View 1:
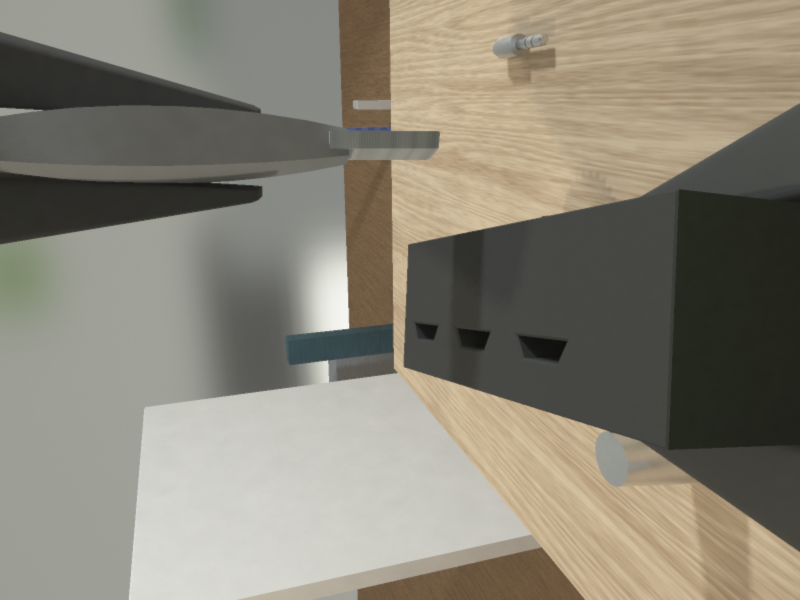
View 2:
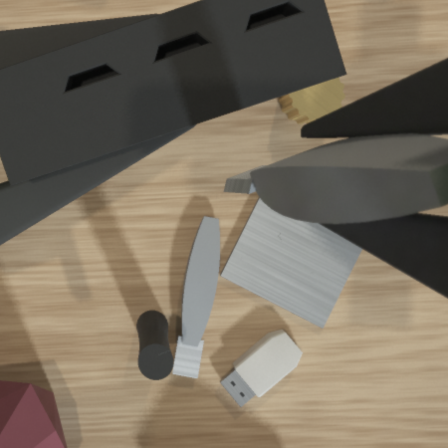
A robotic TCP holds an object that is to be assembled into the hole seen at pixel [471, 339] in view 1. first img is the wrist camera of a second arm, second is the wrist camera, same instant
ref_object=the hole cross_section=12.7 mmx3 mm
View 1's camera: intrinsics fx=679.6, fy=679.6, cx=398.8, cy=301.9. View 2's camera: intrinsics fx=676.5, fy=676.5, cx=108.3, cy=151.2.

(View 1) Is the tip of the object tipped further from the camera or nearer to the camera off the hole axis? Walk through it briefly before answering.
If it were straight, the object would be seen about 69° from end-on
It's seen about 79° from end-on
Its rear end leans 79 - 69 = 10° further from the camera, so its tip points nearer to the camera
Final answer: Nearer
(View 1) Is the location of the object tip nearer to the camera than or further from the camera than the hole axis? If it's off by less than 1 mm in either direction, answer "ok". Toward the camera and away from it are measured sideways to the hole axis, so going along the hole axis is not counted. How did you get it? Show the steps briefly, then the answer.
Tip at (433, 147), hole at (471, 339)
Gap along the axis ≈ 6.2 mm
Pushed straight in, it lands at (468, 151)
Its miss has a component of 18.1 px further from the camera
Scale that way ≈ 2.56 px/mm
Offset = 18.1 / 2.56 = 7.1 mm
Final answer: Further
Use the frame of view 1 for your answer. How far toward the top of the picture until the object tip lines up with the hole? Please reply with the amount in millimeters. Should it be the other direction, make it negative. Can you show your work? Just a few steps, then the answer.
Tip at (433, 147), hole at (471, 339)
Gap along the axis ≈ 6.2 mm
Pushed straight in, it lands at (468, 151)
Its miss has a component of 186.9 px toward the top of the picture
Scale that way ≈ 6.16 px/mm
Offset = 186.9 / 6.16 = 30.3 mm
Final answer: -30.3
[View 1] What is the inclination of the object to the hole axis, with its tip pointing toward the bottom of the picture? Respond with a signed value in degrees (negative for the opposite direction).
-5
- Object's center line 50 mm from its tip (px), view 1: (110, 147)
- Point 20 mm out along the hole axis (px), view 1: (350, 336)
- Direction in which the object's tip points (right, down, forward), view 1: [0.99, -0.03, 0.15]
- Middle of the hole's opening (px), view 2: (179, 45)
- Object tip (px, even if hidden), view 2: (245, 177)
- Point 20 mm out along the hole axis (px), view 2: (187, 38)
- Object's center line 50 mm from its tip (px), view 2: (360, 177)
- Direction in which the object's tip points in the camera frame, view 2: [-0.12, 0.04, 0.99]
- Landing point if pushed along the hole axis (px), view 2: (240, 173)
